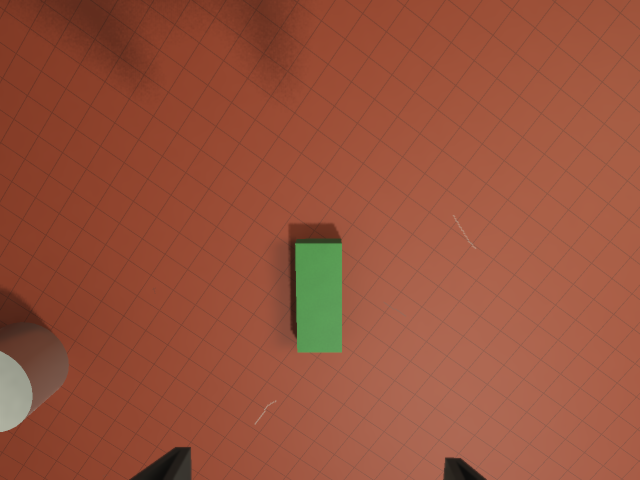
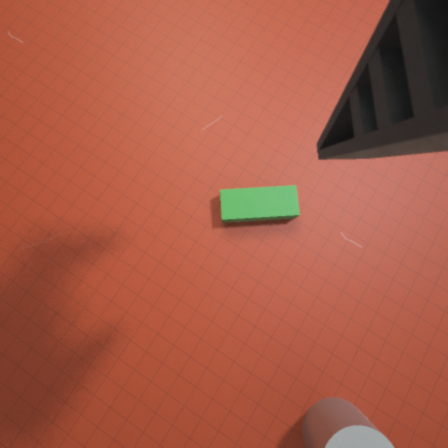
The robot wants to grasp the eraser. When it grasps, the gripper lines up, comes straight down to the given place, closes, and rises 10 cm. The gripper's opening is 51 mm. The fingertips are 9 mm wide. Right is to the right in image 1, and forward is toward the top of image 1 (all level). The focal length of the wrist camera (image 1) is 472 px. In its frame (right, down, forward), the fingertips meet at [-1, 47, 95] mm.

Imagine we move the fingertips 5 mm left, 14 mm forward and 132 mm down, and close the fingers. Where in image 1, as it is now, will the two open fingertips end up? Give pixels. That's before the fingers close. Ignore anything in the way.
[259, 256] and [367, 260]

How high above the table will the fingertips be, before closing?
4 mm

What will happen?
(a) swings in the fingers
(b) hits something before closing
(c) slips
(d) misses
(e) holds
e
